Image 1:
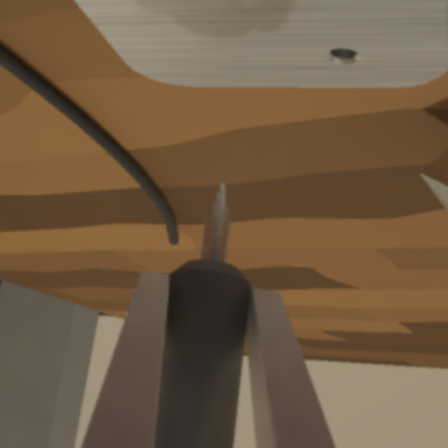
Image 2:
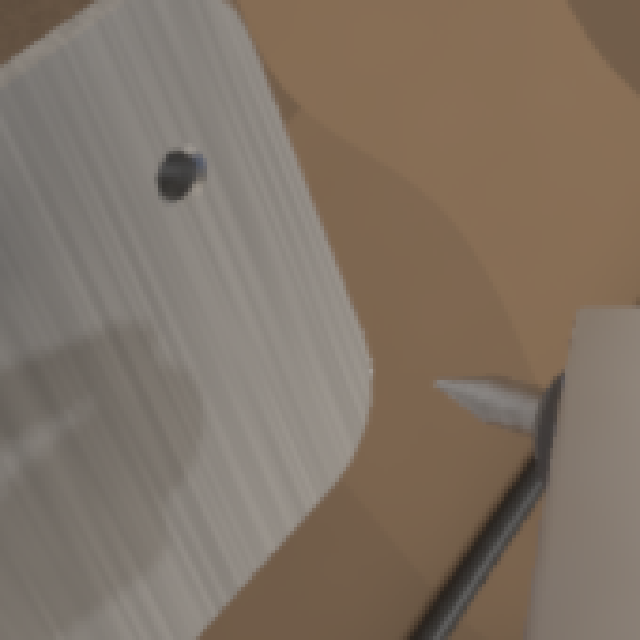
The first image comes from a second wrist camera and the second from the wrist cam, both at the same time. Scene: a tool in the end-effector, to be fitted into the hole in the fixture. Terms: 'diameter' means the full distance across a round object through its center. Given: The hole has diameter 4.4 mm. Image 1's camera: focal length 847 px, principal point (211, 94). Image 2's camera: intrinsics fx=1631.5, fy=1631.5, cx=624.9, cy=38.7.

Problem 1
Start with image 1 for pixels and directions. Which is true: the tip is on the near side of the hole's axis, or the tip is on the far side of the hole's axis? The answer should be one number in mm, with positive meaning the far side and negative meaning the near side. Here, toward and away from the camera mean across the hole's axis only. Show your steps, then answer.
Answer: Image 1: tip at (222, 183), hole at (343, 56)
Image 2: tip at (437, 382), hole at (181, 176)
Let g be the gap along the axis, d the offset away from image 1's camera, and s the offset to the right in image 1
s ≈ -16.9 mm
In image 1 it looks 21.4 mm out along the axis: 0.89 g + 0.45 d + 0.03 s = 21.4
In image 2 it looks 12.2 mm across the axis (down is positive): -0.51 d - 0.86 s = 12.2
Solving: g = 22.3 mm, d = 4.6 mm
Answer: 4.6

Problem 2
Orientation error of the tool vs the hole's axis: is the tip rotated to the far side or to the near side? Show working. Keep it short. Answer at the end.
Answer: Tip at (222, 183)
30 mm back along its center line: (197, 380)
If it were straight, that would be at (196, 380)
The difference has a component of 0.7 px to the near side
At about 0.73 px/mm, that's 0.7 / 0.73 = 1.0 mm
Its back end leans asin(1.0 / 30) = 2° that way, so its tip points to the far side
Answer: Far side

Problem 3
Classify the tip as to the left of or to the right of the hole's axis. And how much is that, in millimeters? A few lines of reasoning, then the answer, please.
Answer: Tip at (222, 183), hole at (343, 56)
Gap along the axis ≈ 22.3 mm
Pushed straight in, it lands at (239, 57)
Its miss has a component of 102.5 px left
Scale that way ≈ 6.07 px/mm
Offset = 102.5 / 6.07 = 16.9 mm
Answer: Left, 16.9 mm
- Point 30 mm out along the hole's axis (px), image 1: (328, 236)
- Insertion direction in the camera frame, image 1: [0.13, -0.91, 0.39]
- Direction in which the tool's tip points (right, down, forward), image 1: [0.13, -0.90, 0.42]
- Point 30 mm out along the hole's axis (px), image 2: (452, 235)
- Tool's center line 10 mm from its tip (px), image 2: (530, 410)
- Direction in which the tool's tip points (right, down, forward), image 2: [-0.81, -0.10, 0.57]
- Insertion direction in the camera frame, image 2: [-0.83, -0.10, 0.54]
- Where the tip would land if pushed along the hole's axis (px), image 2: (249, 329)
